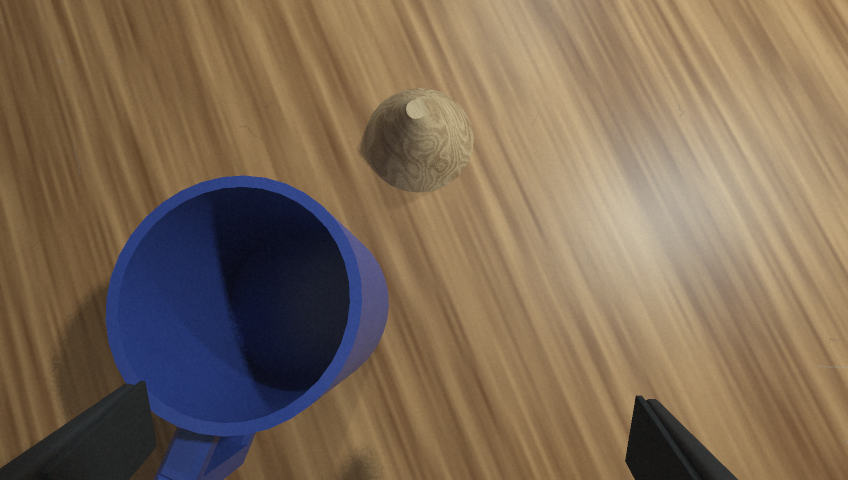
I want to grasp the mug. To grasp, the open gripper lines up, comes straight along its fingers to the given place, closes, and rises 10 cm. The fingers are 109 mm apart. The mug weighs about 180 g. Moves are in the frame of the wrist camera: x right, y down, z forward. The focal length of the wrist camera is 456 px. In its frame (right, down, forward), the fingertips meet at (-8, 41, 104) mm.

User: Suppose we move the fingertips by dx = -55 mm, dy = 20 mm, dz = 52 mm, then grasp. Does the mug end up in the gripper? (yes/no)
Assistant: yes

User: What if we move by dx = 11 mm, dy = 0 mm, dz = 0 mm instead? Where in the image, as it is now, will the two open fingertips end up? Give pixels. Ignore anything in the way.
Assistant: (199, 413) and (677, 428)

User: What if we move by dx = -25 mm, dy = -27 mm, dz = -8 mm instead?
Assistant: (12, 303) and (523, 315)

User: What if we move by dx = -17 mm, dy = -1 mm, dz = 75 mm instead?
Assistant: (221, 338) and (499, 345)

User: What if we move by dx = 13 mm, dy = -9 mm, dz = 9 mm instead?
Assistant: (225, 364) and (666, 376)
